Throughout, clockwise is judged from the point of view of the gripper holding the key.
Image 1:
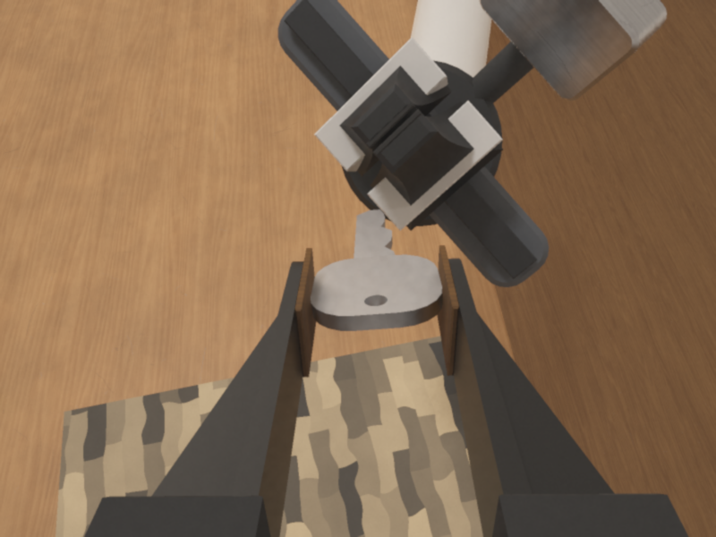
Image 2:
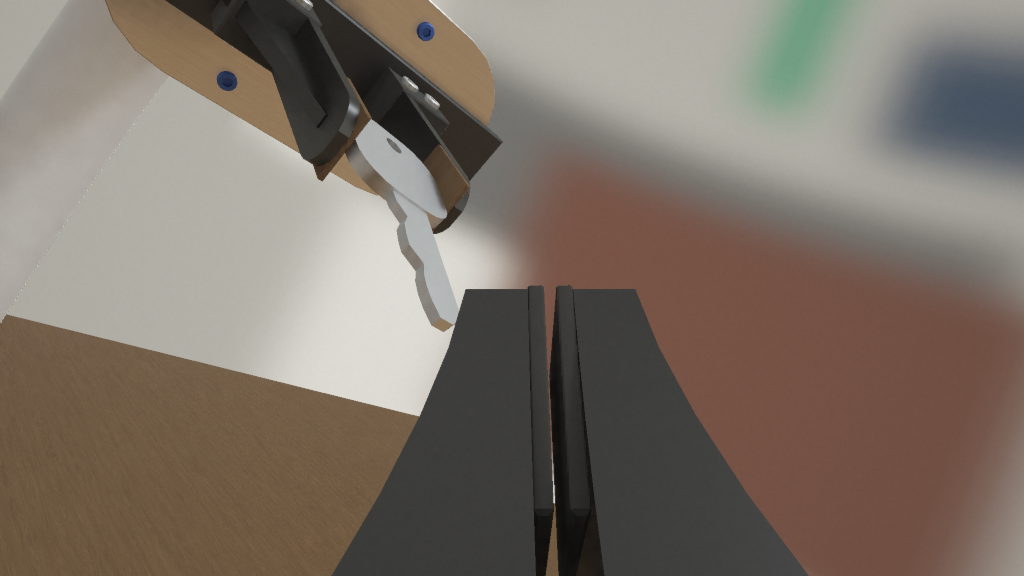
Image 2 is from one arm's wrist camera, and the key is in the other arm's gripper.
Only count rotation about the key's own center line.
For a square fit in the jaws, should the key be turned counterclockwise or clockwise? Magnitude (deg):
4 degrees clockwise
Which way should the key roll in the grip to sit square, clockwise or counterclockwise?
Clockwise
